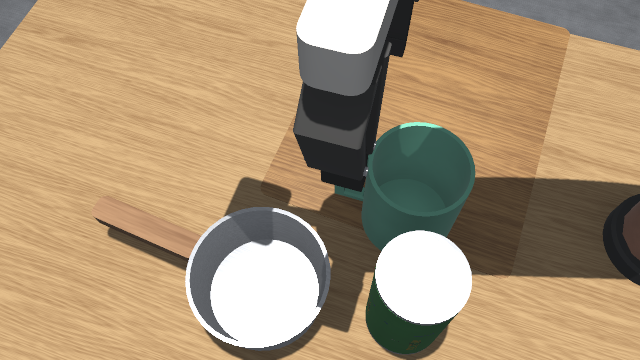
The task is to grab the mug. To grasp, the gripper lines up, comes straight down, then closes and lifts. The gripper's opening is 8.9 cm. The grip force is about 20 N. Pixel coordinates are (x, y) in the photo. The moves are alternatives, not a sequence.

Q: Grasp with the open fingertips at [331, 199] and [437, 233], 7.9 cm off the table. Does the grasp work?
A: No

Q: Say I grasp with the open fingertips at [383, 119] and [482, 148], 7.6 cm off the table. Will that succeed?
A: No

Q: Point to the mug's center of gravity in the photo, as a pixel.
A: [405, 196]

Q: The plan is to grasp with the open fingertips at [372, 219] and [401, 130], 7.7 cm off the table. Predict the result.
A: It's held firmly, and lifts cleanly.

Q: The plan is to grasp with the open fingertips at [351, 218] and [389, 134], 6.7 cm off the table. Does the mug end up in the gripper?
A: Yes.

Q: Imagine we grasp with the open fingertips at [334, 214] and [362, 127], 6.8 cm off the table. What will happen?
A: It's held firmly, and lifts cleanly.
